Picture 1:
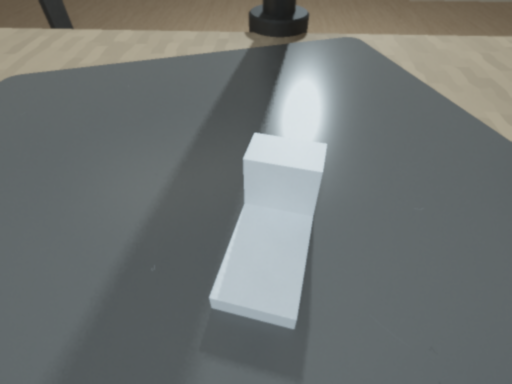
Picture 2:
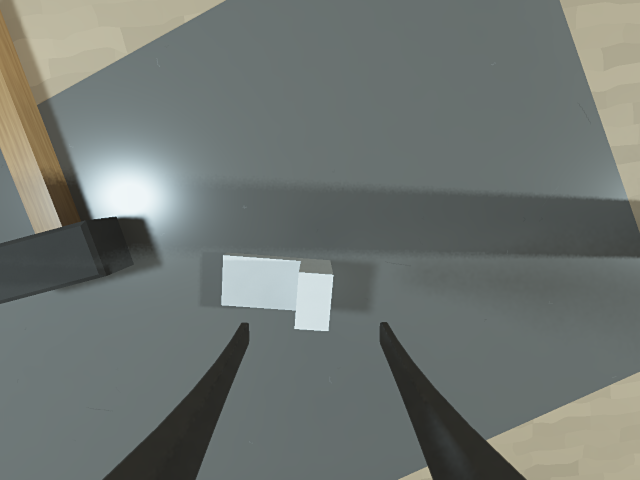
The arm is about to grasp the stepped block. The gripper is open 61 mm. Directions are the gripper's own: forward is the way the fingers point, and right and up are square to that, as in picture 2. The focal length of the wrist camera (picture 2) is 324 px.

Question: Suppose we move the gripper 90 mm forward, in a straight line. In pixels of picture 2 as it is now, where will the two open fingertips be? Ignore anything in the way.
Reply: [273, 279] and [355, 279]

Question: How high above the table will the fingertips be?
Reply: 42 mm

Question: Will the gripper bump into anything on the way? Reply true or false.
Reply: false
